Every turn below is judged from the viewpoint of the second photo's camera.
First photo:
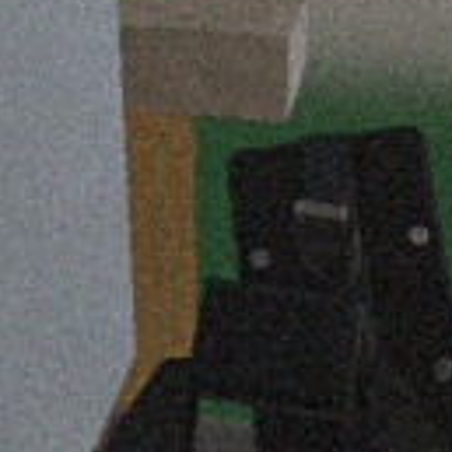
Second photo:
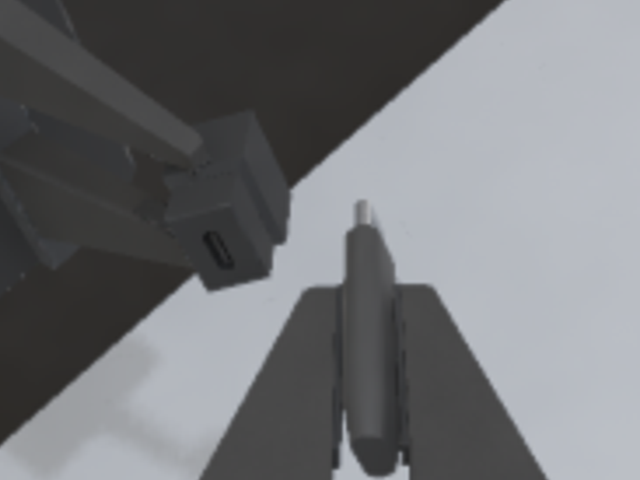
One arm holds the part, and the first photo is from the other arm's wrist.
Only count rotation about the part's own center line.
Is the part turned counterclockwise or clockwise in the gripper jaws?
Counterclockwise
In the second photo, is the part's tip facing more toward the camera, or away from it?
Away
